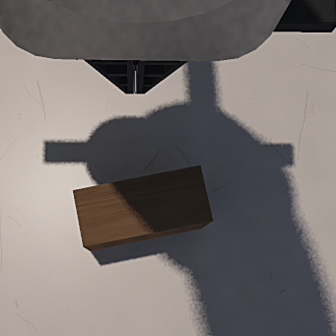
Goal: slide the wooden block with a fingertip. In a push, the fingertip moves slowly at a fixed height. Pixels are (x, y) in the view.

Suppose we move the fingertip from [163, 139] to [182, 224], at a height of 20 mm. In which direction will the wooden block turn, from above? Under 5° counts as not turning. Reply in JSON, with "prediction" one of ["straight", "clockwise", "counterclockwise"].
{"prediction": "clockwise"}

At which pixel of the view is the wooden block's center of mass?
[141, 210]

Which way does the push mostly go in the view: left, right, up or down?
down
